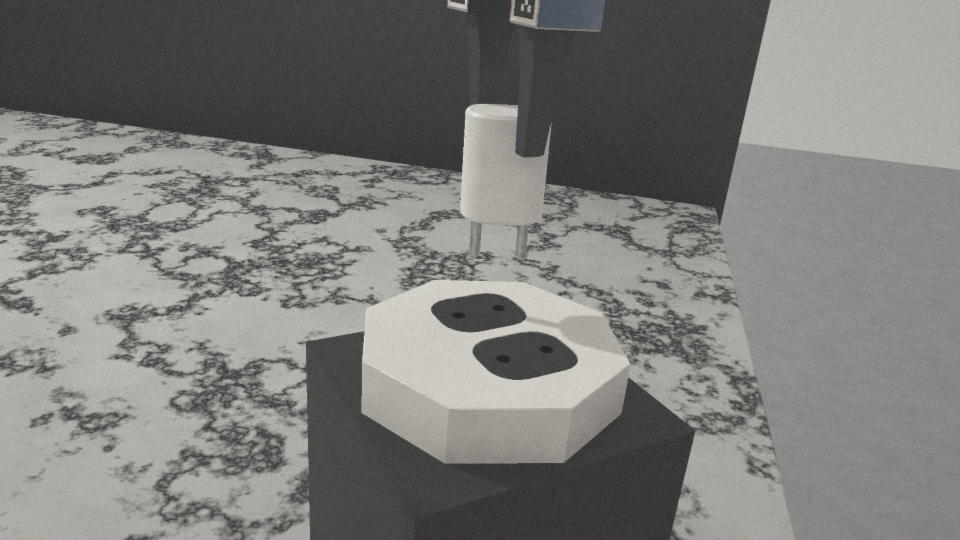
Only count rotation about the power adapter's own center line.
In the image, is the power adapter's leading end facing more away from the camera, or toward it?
away

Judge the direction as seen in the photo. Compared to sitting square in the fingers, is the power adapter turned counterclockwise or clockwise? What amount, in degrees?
clockwise, 25°
